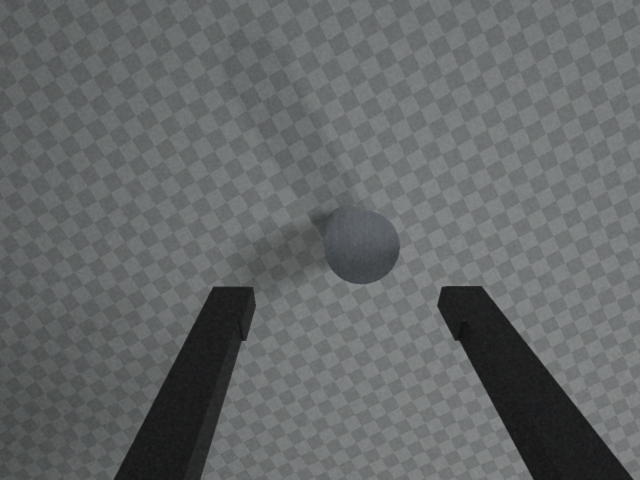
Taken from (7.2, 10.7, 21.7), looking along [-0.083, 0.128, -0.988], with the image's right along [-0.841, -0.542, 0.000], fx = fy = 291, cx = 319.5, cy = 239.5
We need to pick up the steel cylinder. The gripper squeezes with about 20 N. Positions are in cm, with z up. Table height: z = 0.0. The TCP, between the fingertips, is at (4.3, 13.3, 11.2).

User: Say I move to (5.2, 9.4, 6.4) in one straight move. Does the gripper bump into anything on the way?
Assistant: No

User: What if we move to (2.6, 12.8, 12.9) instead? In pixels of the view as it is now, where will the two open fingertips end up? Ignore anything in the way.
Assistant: (297, 331) and (512, 330)

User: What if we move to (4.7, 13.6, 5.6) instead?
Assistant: (268, 262) and (390, 262)
